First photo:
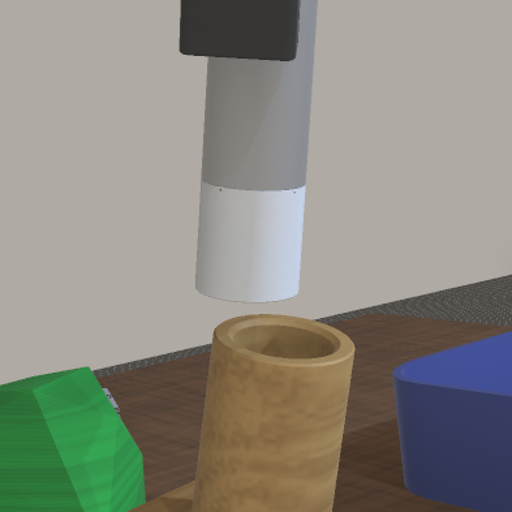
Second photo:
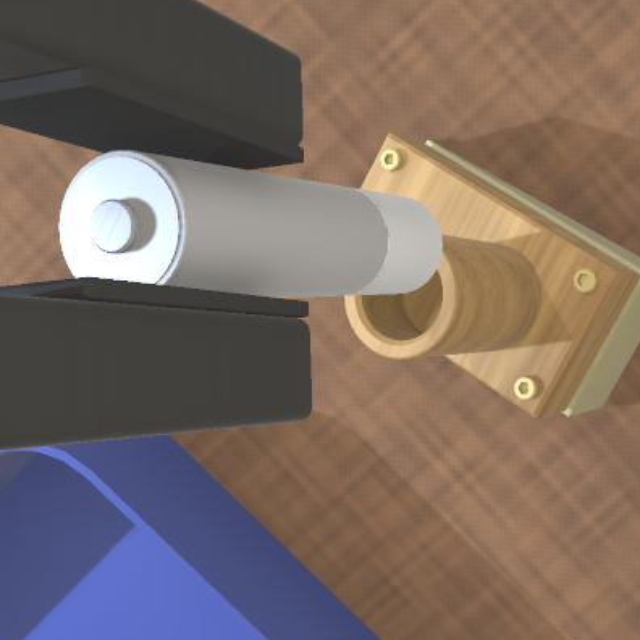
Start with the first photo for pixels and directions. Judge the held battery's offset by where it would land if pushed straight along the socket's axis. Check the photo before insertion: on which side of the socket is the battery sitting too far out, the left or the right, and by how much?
The left, 7.9 mm
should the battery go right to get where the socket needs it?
yes
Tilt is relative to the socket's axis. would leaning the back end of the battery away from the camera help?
no
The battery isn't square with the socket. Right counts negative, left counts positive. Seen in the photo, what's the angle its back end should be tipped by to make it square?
-3.6°
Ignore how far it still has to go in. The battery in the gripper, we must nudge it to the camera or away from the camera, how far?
Away from the camera, 8.2 mm.
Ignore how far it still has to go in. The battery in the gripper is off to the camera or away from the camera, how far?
To the camera, 8.2 mm.
